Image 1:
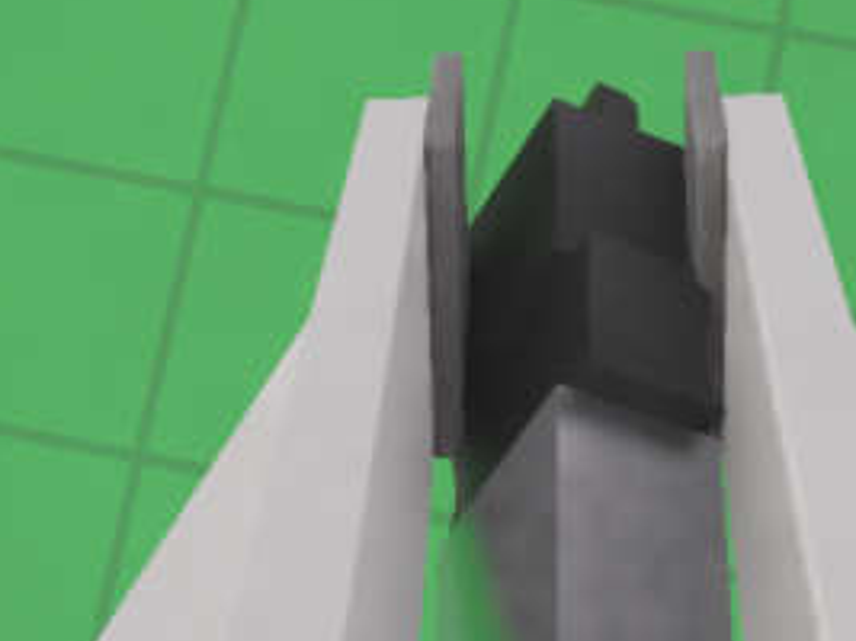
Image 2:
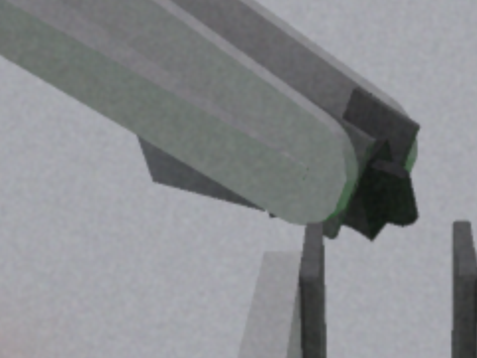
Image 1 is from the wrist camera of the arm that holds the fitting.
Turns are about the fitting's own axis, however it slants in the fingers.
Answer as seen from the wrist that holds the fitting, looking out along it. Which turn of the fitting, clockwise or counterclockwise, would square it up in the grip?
counterclockwise

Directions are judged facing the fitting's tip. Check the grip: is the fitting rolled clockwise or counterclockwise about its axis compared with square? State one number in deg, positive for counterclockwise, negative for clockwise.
27

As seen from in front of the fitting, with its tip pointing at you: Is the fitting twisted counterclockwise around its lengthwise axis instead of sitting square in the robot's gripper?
yes

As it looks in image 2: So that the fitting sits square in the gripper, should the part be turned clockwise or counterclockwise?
clockwise
